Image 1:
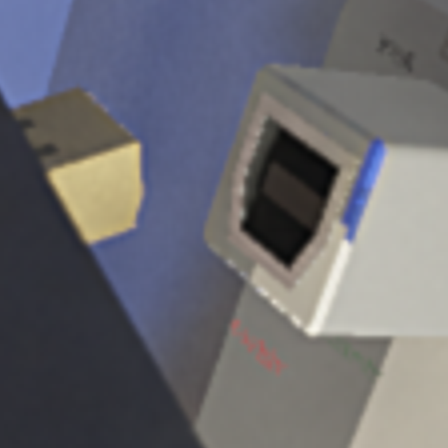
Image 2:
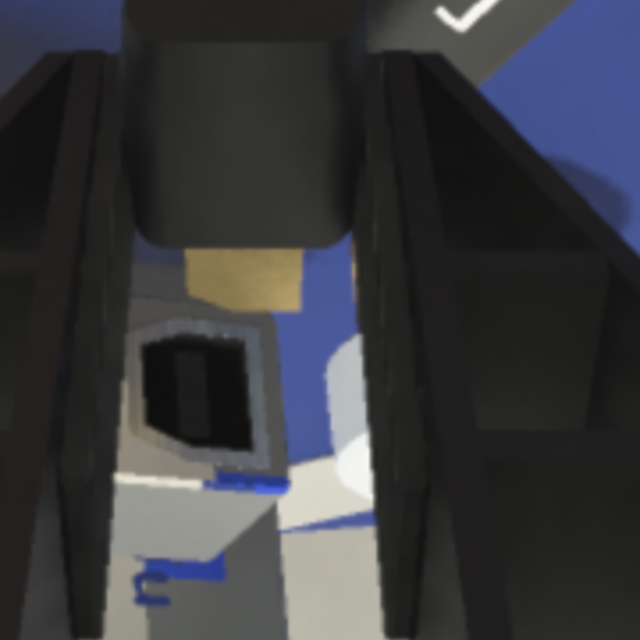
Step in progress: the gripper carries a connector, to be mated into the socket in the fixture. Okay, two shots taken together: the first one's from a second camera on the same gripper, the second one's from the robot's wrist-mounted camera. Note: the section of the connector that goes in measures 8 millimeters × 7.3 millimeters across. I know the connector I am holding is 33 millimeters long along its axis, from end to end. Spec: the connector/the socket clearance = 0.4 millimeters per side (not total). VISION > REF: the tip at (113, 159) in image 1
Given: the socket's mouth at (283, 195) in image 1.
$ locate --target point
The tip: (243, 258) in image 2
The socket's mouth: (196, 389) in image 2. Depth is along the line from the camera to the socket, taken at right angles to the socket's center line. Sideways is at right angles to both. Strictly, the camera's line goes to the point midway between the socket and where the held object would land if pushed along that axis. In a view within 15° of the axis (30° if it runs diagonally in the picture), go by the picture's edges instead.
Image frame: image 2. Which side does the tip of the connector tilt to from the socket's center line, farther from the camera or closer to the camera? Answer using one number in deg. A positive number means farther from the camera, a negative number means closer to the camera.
+15

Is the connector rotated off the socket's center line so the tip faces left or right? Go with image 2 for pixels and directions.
right

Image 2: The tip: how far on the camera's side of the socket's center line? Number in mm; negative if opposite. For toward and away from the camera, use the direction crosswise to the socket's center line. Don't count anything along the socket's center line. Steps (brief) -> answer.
Image 2: tip at (243, 258), socket at (196, 389)
Image 1: tip at (113, 159), socket at (283, 195)
Let g be the gap along the axis, d the offset away from image 2's camera, and s the offset to the right in image 2
s ≈ -3.4 mm
In image 2 it looks 8.5 mm out along the axis: 0.54 g + 0.84 d + 0.02 s = 8.5
In image 1 it looks 11.0 mm out along the axis: 0.79 g + 0.28 d - 0.55 s = 11.0
Solving: g = 10.3 mm, d = 3.6 mm
So: -3.6
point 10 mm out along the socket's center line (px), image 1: (156, 187)
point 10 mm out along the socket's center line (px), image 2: (251, 328)
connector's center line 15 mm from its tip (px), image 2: (243, 139)
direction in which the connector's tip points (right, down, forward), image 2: [0.00, 0.49, 0.87]
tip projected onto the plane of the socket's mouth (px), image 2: (187, 325)
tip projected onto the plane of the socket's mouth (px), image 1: (241, 169)
